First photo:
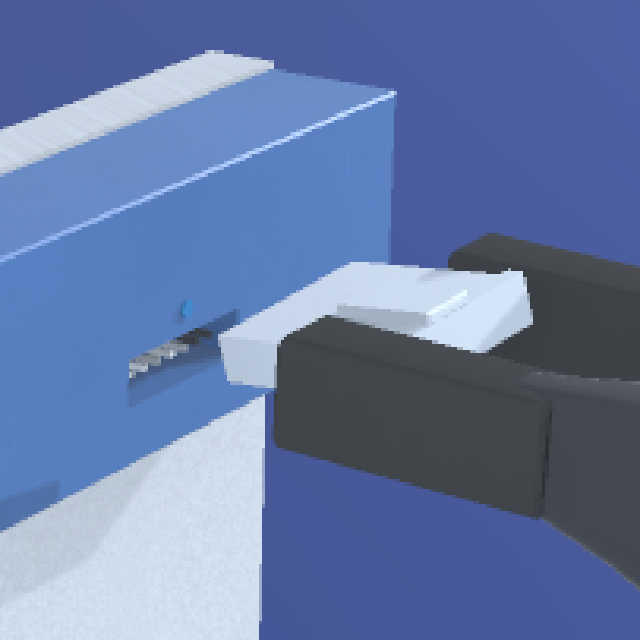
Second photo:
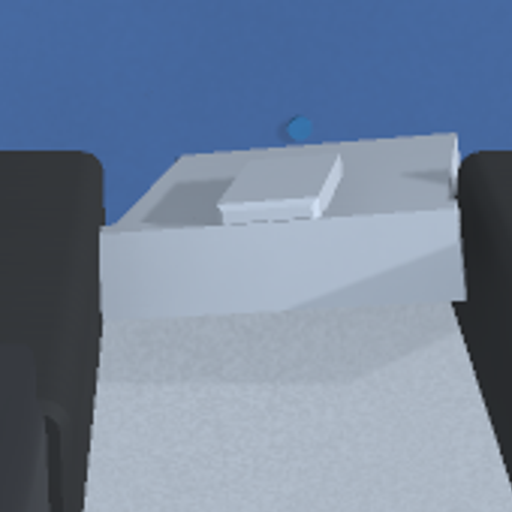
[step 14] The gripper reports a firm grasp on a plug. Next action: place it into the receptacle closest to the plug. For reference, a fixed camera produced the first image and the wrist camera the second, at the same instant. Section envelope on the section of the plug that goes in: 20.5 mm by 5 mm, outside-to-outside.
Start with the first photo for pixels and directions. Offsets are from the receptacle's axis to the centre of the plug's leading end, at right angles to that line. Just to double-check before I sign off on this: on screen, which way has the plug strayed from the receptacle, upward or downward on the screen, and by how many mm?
Upward, 6.2 mm
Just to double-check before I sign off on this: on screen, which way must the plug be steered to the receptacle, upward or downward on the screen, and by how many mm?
Downward, 6.2 mm
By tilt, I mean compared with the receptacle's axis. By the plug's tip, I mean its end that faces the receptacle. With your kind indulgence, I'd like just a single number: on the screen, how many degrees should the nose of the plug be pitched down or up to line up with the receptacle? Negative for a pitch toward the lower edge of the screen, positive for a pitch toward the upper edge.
+4°
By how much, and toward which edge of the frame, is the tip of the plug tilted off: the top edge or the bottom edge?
4° toward the bottom edge
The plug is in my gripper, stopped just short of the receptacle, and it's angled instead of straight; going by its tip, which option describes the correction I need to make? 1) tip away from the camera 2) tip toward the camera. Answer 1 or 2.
2
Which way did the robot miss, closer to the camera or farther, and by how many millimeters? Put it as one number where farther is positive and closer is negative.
-1.8 mm
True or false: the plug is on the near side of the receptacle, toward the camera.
True
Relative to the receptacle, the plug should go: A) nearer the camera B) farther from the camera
B
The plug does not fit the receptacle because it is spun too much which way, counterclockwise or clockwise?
counterclockwise
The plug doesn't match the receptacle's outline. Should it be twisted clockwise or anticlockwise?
clockwise
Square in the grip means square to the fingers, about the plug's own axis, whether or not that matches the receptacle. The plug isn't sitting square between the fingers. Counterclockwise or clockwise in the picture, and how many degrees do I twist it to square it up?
Clockwise, 8°
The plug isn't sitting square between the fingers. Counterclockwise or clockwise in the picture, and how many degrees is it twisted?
Counterclockwise, 8°
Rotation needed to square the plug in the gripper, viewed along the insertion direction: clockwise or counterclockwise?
Clockwise
